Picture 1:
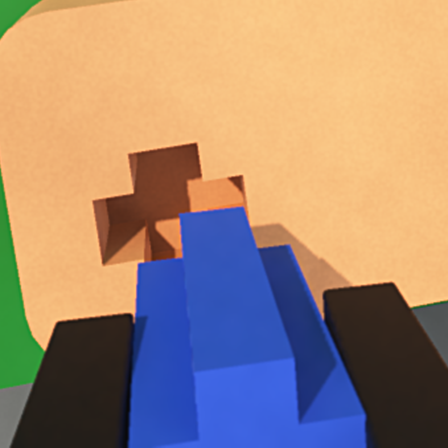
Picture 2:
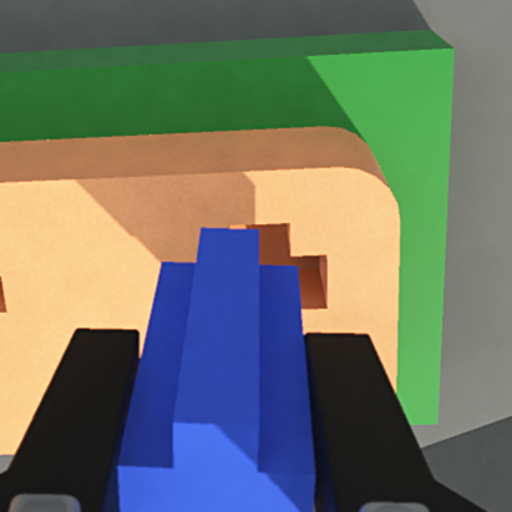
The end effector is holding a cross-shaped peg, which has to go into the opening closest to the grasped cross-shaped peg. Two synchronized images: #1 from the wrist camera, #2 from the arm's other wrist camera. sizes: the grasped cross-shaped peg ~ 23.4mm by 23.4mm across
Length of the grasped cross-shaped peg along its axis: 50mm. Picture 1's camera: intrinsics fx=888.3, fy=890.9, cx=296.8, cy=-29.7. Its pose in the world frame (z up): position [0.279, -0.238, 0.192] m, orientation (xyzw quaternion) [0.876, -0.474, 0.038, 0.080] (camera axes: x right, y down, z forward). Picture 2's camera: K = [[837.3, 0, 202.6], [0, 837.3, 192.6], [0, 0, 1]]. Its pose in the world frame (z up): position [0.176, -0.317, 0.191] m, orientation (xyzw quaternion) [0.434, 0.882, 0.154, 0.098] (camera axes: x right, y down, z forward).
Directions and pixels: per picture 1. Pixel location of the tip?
(216, 284)
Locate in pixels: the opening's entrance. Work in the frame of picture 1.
(173, 220)
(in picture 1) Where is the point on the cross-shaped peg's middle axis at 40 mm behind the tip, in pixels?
(242, 427)
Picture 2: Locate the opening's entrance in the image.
(261, 284)
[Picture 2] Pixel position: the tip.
(228, 288)
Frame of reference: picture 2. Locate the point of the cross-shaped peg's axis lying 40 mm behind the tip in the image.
(218, 446)
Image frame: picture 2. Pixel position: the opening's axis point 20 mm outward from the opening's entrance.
(264, 339)
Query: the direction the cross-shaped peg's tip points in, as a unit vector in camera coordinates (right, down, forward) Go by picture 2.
[0.06, -0.41, 0.91]
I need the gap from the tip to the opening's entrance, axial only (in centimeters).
1.3 cm
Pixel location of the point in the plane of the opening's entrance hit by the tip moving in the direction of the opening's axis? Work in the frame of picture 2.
(229, 256)
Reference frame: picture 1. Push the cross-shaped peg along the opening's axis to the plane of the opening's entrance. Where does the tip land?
(212, 249)
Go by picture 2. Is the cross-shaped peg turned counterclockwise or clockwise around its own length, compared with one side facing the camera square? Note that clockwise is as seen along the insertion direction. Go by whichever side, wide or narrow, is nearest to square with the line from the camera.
counterclockwise
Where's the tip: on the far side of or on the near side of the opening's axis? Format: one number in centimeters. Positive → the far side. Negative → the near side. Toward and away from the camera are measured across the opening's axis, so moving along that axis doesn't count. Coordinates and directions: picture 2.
-0.6
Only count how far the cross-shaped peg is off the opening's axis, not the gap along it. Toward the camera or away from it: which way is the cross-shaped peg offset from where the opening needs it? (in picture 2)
Toward
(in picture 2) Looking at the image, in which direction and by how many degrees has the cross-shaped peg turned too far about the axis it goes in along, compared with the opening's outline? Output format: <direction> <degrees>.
clockwise 4
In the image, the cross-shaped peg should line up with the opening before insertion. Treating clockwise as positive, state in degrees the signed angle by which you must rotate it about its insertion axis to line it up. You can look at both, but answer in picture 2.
-4°
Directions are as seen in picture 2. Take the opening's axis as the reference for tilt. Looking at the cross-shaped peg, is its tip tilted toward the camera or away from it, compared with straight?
toward
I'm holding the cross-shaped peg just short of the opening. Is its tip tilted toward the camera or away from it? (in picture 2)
Toward the camera.
